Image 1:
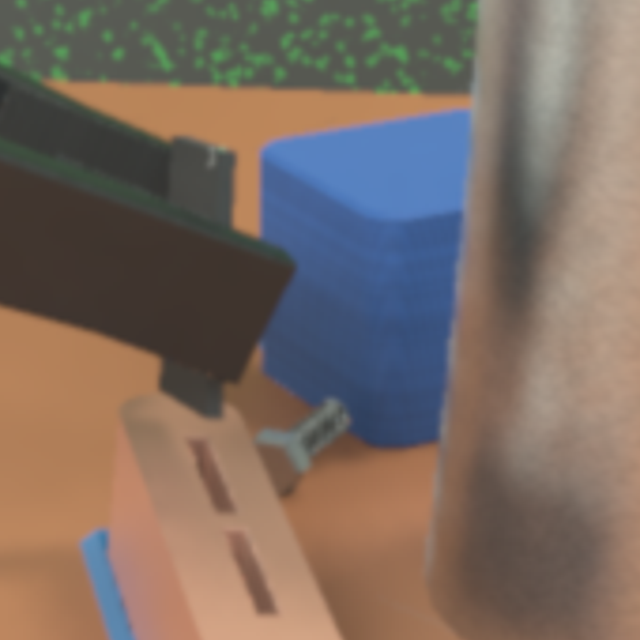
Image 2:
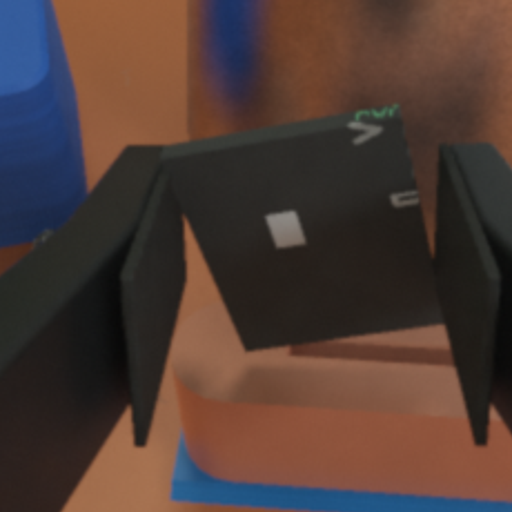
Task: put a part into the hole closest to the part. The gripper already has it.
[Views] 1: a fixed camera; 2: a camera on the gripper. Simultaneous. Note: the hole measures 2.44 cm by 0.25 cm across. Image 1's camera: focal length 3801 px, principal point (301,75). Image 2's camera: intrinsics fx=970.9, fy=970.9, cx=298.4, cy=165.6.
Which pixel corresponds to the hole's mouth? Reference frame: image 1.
(212,473)

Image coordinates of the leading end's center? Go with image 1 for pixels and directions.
(189,405)

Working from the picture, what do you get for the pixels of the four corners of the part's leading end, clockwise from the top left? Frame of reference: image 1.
(158,391), (174,391), (223,420), (205,420)

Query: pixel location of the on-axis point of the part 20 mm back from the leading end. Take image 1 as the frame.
(198,241)

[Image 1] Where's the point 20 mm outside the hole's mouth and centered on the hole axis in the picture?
(225,317)

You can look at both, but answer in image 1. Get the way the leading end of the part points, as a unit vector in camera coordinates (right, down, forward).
[-0.05, 1.00, 0.05]

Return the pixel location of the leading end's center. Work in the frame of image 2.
(343,332)

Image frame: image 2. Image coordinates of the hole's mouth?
(386,351)

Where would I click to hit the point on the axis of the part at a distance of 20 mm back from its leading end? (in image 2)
(305,215)

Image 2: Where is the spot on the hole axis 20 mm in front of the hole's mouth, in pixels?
(396,244)

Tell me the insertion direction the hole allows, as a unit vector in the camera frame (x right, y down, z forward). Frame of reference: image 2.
[0.01, 0.73, 0.69]

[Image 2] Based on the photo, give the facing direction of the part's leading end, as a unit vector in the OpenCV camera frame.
[0.23, 0.72, 0.65]

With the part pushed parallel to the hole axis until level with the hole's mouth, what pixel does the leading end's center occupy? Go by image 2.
(342,365)

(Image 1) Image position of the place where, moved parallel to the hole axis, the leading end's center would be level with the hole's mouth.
(185,456)

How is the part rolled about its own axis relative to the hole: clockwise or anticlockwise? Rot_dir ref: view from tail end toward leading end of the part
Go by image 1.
anticlockwise

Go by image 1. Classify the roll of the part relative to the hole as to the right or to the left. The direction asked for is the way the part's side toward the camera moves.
right

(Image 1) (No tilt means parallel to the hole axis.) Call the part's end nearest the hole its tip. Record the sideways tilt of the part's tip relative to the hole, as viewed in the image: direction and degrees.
Right, 2°

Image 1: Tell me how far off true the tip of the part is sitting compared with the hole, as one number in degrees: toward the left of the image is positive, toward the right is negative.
-2°

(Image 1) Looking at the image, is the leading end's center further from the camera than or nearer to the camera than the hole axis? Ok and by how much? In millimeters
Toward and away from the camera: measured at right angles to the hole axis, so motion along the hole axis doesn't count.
further, 4.8 mm

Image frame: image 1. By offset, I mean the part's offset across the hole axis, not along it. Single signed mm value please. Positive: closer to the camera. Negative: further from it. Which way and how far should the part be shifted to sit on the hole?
4.8

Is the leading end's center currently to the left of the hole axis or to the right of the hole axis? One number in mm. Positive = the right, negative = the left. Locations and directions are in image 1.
-3.4

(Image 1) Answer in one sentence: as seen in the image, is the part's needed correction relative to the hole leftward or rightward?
Its needed correction is rightward.

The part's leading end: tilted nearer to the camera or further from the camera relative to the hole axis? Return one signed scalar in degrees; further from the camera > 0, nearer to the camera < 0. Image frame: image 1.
-13

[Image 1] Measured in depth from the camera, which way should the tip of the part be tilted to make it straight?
Away from the camera

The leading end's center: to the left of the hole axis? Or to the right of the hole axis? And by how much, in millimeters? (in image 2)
left, 5.3 mm

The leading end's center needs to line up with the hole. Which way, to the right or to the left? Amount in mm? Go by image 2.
right, 5.3 mm
